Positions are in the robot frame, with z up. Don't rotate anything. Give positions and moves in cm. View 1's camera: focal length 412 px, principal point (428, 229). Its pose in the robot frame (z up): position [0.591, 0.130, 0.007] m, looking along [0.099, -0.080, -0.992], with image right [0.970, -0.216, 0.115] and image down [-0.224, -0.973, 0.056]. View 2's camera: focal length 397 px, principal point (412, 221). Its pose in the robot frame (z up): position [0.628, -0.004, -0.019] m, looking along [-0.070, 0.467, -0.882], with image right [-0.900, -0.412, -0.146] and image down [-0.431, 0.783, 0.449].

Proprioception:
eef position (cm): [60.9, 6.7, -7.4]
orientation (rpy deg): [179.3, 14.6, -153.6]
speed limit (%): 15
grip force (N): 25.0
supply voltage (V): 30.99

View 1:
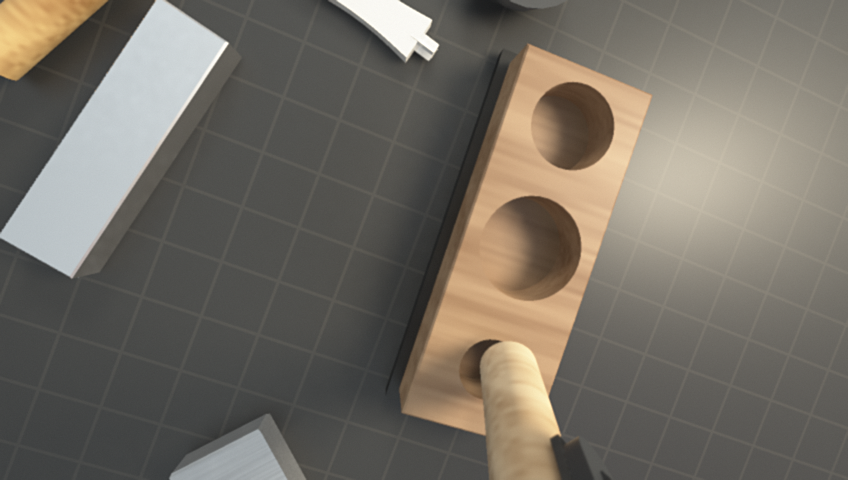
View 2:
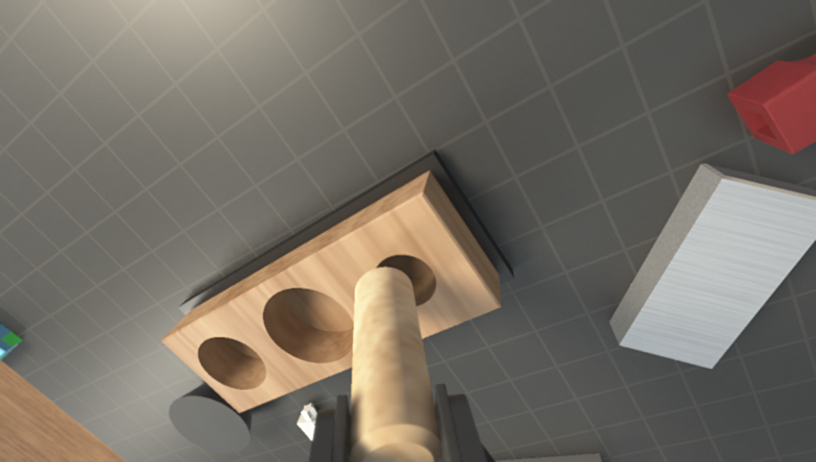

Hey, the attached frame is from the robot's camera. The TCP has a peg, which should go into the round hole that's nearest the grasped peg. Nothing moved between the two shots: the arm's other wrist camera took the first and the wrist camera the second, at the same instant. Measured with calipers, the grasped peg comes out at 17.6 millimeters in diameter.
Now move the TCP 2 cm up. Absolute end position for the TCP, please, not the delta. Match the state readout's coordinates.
[60.9, 6.7, -5.4]
